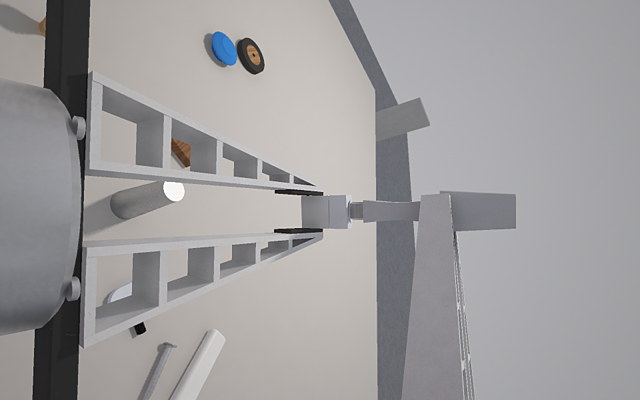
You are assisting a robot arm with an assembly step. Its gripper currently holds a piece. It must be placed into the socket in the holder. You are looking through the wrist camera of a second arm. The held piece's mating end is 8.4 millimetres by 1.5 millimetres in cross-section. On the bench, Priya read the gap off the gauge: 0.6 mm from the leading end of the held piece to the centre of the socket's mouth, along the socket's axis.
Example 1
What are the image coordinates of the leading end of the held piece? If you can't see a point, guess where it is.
[350, 211]
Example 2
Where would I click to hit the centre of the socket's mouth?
[349, 211]
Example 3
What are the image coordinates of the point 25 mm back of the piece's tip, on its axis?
[404, 211]
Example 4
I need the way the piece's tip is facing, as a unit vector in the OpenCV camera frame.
[-0.90, 0.01, 0.44]
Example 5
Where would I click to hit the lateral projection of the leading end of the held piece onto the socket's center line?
[350, 211]
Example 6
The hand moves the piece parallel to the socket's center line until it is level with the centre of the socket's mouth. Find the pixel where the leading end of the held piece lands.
[349, 211]
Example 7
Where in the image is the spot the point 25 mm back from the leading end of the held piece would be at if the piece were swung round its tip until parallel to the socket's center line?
[404, 210]
